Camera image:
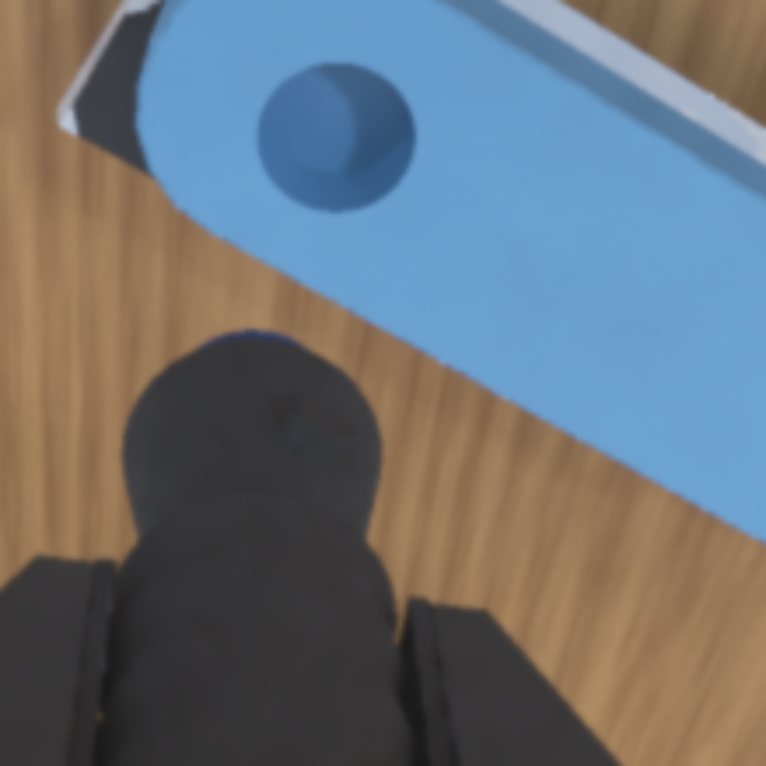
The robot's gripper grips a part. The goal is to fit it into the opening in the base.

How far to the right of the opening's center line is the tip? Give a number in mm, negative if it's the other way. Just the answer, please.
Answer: -4.6
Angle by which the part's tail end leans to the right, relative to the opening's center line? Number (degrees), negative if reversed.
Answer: 2
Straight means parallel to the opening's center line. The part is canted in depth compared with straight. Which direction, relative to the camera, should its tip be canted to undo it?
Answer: Toward the camera
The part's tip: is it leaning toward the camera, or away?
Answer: away
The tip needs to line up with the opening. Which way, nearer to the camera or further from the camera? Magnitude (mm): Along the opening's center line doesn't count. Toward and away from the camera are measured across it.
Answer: Nearer, 9.0 mm
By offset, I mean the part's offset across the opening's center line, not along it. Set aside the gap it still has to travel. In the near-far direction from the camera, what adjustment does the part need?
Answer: Move it nearer the camera.
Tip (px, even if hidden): (252, 404)
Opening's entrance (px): (336, 139)
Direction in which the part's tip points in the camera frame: [0.00, -0.46, 0.89]
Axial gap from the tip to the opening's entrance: 23.4 mm
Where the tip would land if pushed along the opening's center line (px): (266, 251)
